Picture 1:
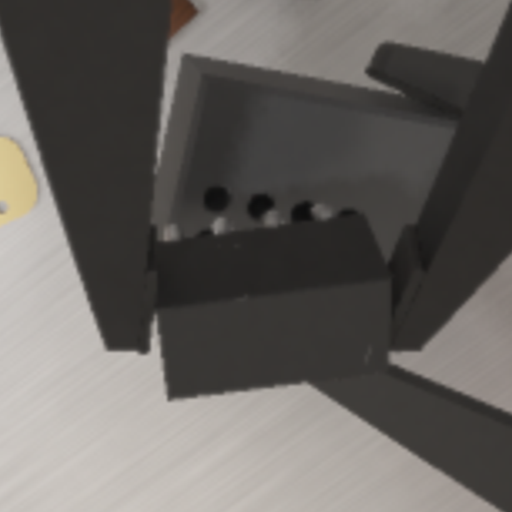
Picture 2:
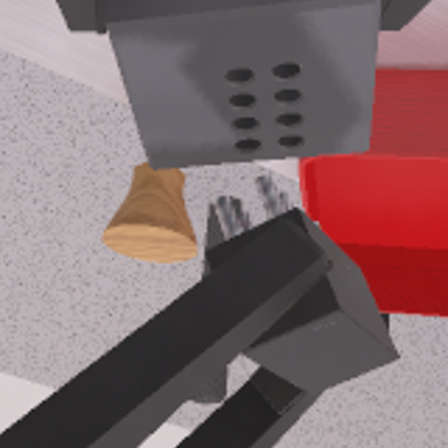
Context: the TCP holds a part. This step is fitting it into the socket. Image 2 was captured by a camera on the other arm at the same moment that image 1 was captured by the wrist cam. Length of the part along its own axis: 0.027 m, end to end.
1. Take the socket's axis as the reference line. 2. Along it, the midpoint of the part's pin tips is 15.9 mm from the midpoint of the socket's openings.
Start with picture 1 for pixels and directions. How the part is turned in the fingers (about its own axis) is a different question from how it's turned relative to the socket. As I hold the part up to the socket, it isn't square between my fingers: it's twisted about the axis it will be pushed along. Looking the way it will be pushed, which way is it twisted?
Counterclockwise
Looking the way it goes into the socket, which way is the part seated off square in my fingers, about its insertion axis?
Counterclockwise
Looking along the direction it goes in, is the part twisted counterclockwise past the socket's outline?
Yes.
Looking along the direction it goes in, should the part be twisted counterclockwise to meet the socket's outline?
No.
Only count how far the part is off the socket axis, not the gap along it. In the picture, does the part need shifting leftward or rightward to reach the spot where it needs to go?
It needs shifting rightward.
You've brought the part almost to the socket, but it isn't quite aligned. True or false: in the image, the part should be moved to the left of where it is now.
False
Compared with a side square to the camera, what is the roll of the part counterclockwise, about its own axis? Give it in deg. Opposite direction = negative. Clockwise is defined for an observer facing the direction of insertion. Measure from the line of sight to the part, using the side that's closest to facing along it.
-10
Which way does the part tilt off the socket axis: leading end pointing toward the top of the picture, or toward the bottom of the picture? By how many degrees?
14° up
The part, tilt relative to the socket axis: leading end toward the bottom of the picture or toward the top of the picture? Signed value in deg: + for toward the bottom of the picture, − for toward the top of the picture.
-14
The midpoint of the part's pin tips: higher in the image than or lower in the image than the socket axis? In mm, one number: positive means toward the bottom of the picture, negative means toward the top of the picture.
-3.2
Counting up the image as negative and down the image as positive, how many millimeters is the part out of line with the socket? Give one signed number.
-3.2 mm
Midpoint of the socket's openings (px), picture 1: (277, 233)
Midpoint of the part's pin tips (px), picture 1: (248, 243)
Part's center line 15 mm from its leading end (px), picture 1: (262, 294)
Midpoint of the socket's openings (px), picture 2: (266, 111)
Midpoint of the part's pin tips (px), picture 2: (268, 213)
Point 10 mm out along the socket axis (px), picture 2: (271, 160)
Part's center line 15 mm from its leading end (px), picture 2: (298, 288)
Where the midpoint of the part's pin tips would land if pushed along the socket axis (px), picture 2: (259, 137)
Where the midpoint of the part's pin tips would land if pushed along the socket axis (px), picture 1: (231, 216)
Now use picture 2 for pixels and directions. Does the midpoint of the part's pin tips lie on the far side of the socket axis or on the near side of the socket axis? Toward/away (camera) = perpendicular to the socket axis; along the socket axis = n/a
Far side
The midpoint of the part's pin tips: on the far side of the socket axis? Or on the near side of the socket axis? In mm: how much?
8.9 mm to the far side
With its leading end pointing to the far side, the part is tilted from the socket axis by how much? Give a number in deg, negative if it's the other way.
+1
